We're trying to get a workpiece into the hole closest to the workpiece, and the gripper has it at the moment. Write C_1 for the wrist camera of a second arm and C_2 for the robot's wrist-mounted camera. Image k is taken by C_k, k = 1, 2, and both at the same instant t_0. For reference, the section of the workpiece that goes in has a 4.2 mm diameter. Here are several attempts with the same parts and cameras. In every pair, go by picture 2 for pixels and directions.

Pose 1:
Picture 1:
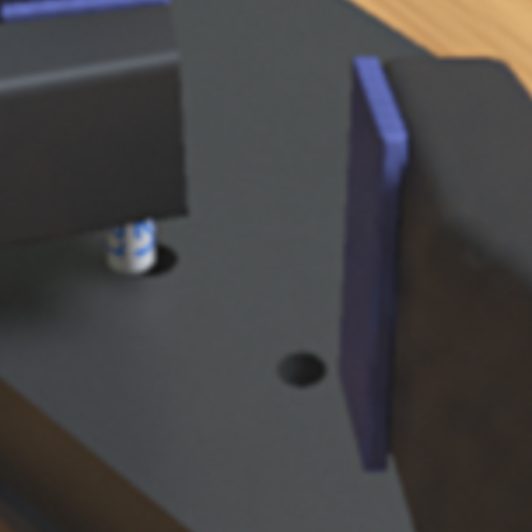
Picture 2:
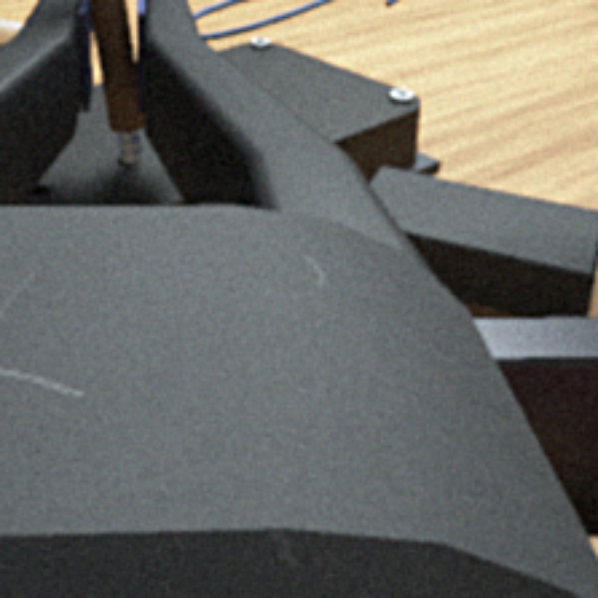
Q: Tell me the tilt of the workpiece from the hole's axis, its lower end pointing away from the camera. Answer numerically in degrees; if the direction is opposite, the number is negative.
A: -2.2
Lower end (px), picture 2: (132, 158)
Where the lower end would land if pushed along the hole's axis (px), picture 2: (133, 165)

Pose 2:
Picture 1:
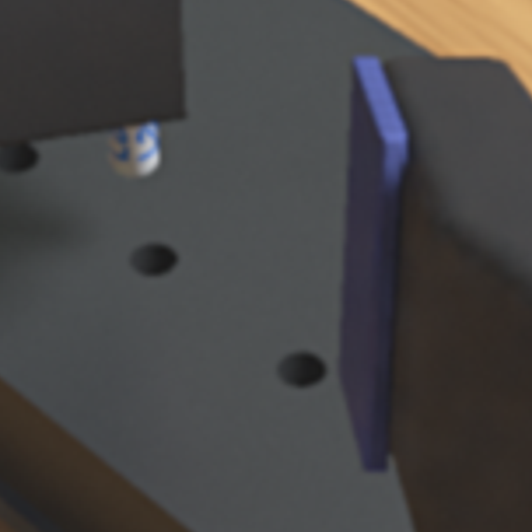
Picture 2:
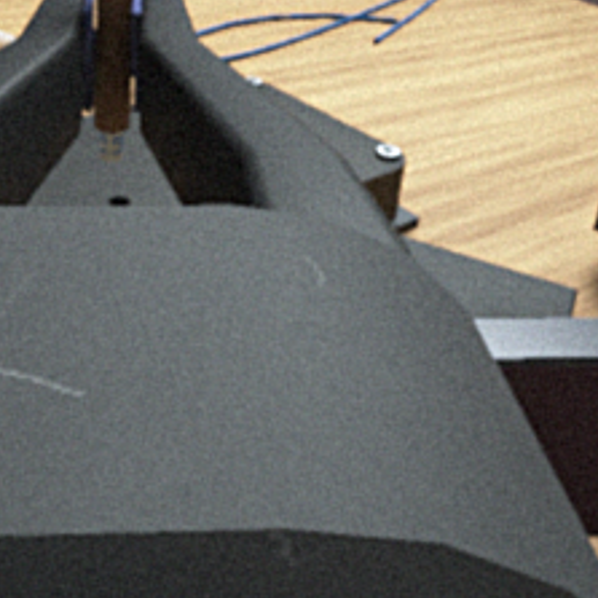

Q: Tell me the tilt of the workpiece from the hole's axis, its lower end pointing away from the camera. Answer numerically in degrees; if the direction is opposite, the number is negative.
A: -0.2
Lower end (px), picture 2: (111, 158)
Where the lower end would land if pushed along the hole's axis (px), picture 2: (109, 204)
